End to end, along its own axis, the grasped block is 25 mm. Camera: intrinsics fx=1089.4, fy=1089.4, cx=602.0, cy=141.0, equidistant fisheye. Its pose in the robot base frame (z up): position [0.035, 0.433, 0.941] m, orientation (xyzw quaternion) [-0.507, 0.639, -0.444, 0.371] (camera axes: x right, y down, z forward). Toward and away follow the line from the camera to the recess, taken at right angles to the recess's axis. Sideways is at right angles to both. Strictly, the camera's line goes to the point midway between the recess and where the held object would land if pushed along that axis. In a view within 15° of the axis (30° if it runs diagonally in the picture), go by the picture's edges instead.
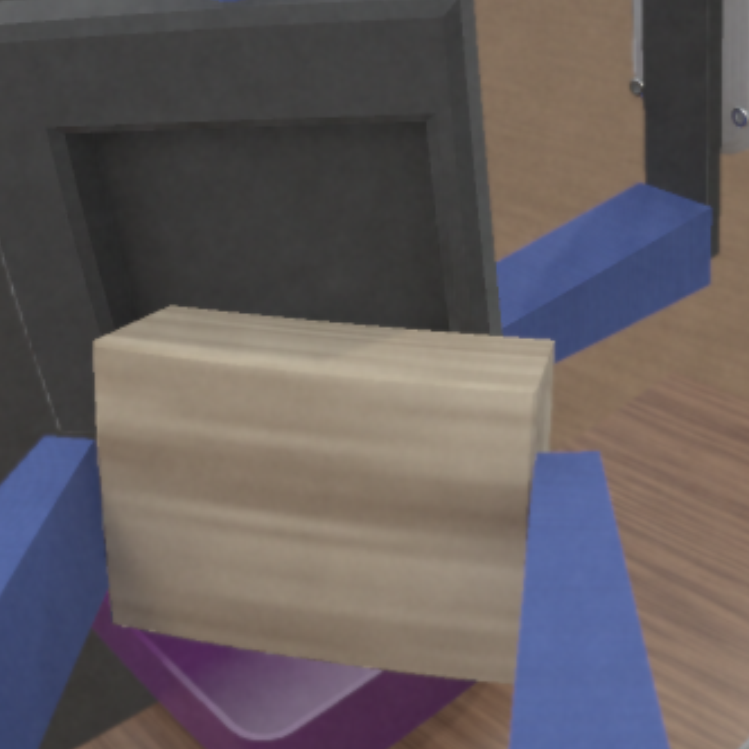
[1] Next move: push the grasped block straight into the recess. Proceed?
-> No. Swing the grasped block's rear end 11° to the right and 19° further from the camera, pivoting on its leading end. Turn it 5° anticlockwise, as seen from its rear end. Shift the grasped block 25.3 mm to the left and 7.4 mm nearer to the camera. Then slide it straight in.
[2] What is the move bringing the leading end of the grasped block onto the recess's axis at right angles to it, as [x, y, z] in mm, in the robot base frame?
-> [2.6, 18.8, 18.2]
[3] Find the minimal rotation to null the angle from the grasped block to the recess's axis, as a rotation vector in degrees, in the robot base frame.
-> [-5, -21, 1]
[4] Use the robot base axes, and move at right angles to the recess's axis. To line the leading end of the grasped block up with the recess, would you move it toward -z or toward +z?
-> +z
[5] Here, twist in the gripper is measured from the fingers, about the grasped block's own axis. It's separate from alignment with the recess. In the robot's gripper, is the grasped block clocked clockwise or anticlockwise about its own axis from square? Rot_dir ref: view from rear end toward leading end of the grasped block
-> clockwise
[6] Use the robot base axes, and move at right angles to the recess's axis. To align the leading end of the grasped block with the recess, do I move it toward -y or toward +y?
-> +y
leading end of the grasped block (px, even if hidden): [353, 457]
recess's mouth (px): [254, 258]
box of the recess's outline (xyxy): [58, 126, 452, 371]
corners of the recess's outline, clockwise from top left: [58, 138], [423, 126], [452, 371], [119, 365]
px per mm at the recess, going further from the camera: 5.2
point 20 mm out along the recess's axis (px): [215, 328]
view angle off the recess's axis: 35°
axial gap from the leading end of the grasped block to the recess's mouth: 25.7 mm
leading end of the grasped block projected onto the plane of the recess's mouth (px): [383, 355]
